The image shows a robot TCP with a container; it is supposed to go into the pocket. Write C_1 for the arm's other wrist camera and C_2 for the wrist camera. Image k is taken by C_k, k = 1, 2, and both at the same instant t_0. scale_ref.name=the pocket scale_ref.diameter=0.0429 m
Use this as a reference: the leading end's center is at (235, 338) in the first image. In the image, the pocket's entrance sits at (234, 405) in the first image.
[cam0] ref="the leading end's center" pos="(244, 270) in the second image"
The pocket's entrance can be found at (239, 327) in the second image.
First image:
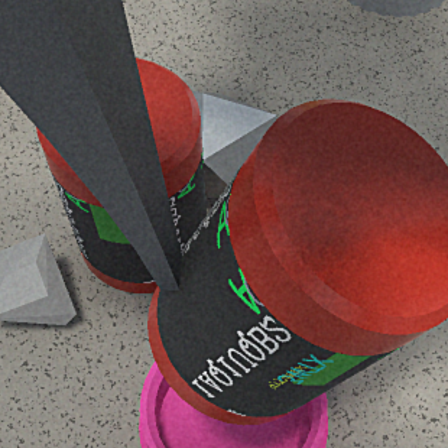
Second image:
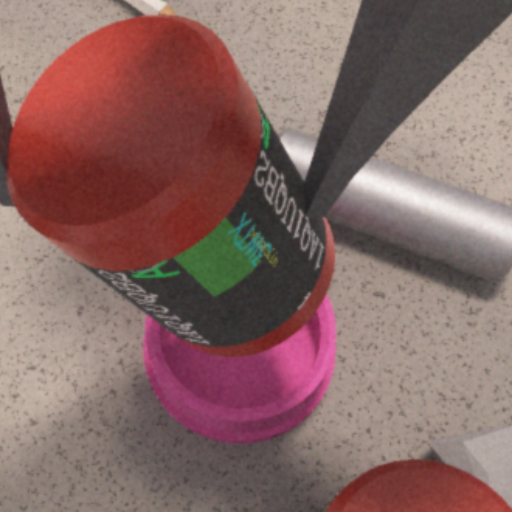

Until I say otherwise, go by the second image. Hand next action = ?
Tilt the container's back end 21.8 degrees right, pivoting on its leading end. Move the container 1.4 mm away from the camera. Then guide it straight in.
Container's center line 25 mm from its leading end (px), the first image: (284, 293)
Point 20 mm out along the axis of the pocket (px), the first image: (234, 378)
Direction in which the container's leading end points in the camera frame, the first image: [-0.46, 0.30, 0.84]
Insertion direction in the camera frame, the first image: [-0.10, 0.36, 0.93]
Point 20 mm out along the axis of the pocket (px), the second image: (241, 299)
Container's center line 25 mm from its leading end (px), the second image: (197, 217)
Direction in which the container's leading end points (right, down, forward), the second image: [0.44, 0.36, 0.82]
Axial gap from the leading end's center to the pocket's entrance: 40.4 mm
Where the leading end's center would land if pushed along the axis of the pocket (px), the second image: (239, 332)
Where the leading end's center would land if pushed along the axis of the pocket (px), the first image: (235, 400)
